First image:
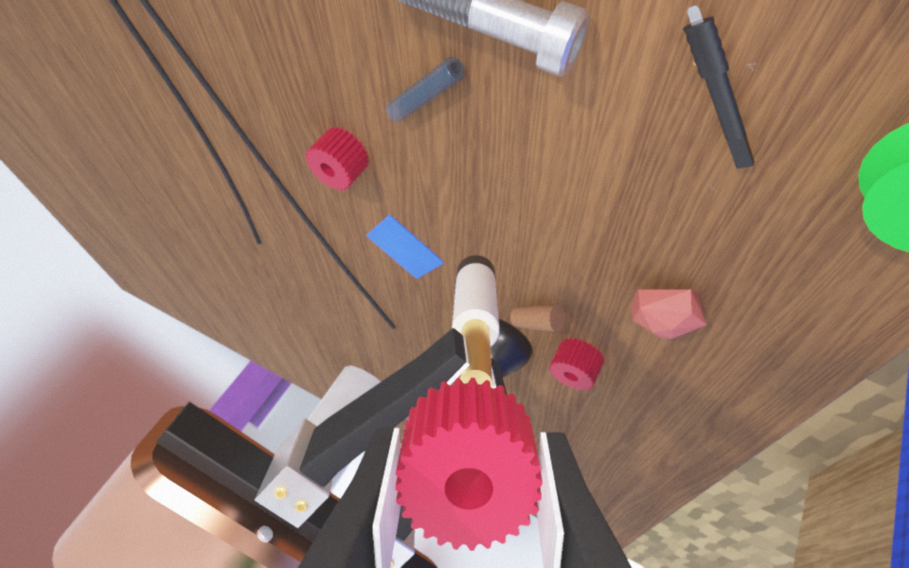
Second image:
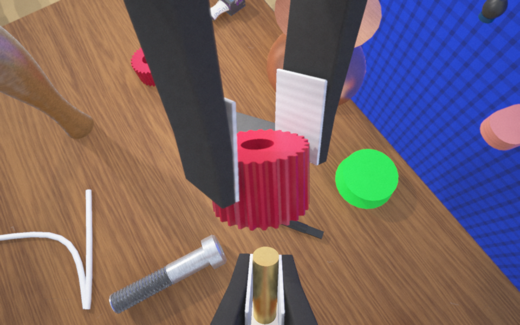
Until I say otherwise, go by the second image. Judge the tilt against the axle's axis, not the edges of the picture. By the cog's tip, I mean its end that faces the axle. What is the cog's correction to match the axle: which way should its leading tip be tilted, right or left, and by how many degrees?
Left, 4 degrees

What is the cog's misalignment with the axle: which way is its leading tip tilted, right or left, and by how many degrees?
Right, 4 degrees

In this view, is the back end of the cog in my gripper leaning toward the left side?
Yes

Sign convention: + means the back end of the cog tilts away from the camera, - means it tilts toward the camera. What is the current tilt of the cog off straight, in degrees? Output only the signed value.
+6

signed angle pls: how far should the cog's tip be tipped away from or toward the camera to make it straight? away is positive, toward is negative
+6°

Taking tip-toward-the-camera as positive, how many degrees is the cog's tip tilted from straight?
6 degrees

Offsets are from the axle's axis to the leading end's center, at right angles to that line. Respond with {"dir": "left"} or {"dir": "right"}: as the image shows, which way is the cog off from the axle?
{"dir": "left"}

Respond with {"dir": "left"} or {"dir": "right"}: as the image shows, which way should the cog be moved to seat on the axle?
{"dir": "right"}

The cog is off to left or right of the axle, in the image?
Left
